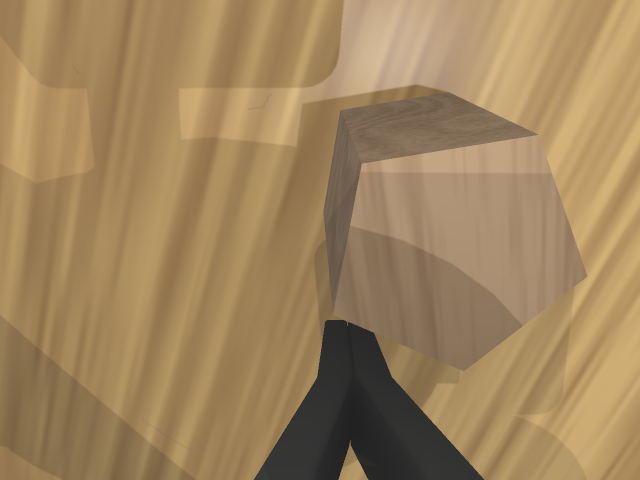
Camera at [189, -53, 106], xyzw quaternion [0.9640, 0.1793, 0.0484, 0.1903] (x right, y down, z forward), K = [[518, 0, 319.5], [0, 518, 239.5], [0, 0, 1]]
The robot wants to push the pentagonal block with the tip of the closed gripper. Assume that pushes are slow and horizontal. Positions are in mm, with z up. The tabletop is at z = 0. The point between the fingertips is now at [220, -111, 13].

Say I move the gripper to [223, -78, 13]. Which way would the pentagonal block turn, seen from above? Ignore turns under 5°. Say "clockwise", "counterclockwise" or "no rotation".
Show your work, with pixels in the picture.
The push goes from [345, 354] to [426, 223].
In the picture, it goes mostly up.
The center of mass is at [423, 206]. Projected to the push's height, it's at [413, 191].
The push's line passes right of the center of mass.
Pushing up, right of the center of mass, turns it counterclockwise.
Answer: counterclockwise
